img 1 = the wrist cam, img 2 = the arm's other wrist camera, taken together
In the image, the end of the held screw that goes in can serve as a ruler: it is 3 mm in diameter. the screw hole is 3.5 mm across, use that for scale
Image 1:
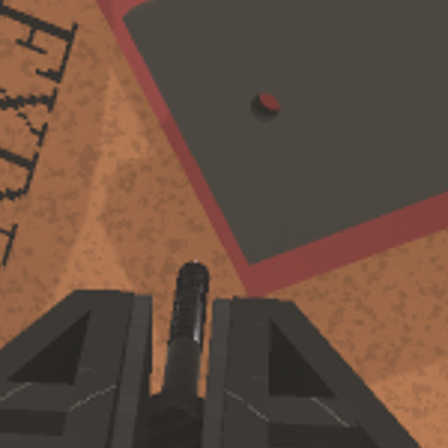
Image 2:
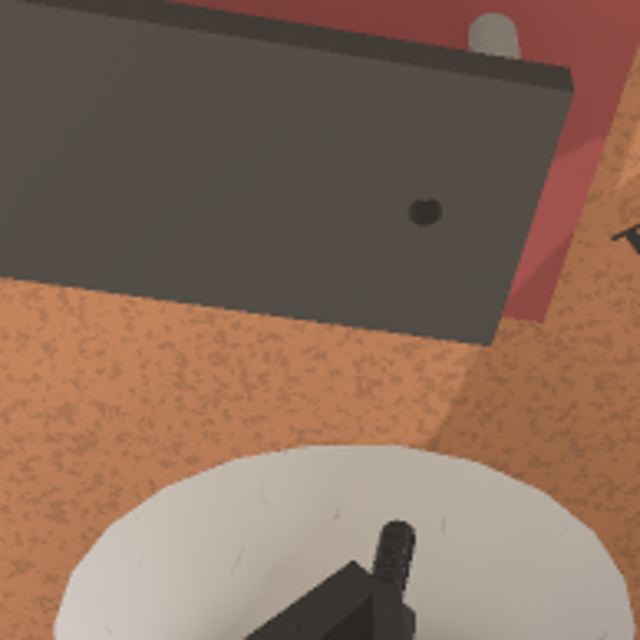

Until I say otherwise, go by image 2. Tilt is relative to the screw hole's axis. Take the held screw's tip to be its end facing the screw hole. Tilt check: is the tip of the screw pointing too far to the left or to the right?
right
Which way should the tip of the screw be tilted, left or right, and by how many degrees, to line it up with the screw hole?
Left, 10 degrees
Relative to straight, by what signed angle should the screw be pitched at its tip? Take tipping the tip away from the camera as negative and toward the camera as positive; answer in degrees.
+8°
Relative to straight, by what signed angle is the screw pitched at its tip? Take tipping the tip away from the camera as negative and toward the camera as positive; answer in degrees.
-8°
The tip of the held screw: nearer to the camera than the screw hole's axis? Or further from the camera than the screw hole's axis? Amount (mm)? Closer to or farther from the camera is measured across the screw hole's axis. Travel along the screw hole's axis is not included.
2.4 mm nearer
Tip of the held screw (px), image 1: (193, 275)
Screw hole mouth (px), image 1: (265, 107)
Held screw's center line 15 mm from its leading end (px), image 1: (184, 355)
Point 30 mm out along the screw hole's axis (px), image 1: (191, 213)
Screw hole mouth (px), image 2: (425, 212)
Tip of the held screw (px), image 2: (398, 533)
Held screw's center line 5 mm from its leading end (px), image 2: (389, 574)
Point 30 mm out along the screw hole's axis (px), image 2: (440, 422)
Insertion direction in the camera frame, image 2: [-0.04, -0.60, 0.80]
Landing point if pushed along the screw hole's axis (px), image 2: (383, 195)
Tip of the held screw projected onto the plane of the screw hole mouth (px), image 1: (304, 103)
